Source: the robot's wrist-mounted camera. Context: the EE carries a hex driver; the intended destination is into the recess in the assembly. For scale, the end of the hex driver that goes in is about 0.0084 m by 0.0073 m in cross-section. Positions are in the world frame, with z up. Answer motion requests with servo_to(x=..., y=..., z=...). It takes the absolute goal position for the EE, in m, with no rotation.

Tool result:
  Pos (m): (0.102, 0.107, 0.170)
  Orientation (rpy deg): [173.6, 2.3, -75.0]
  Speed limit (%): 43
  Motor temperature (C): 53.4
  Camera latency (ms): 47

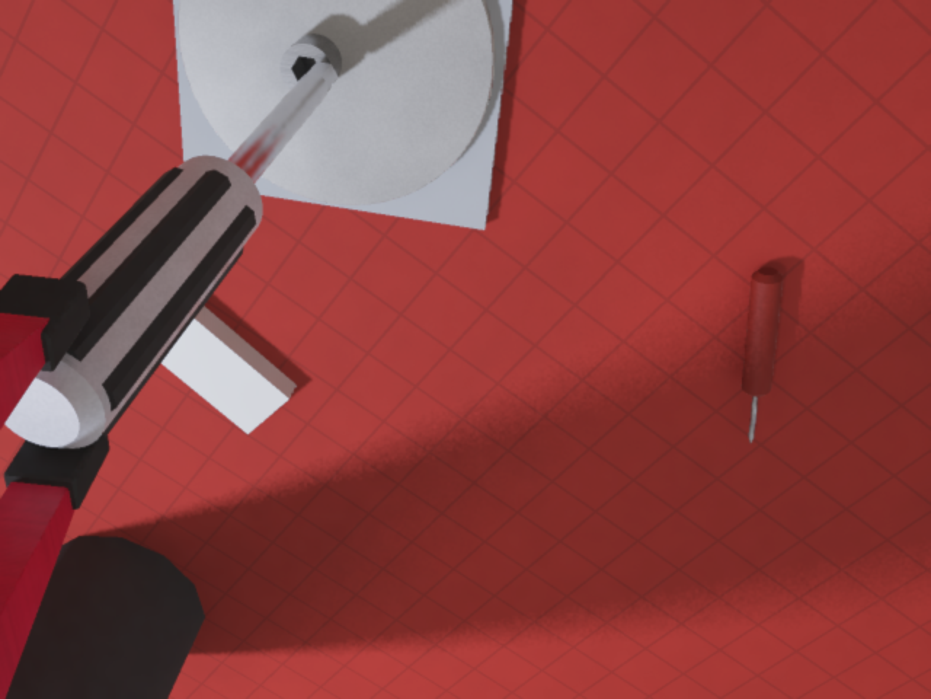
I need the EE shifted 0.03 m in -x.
servo_to(x=0.072, y=0.107, z=0.170)

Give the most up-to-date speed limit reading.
43%
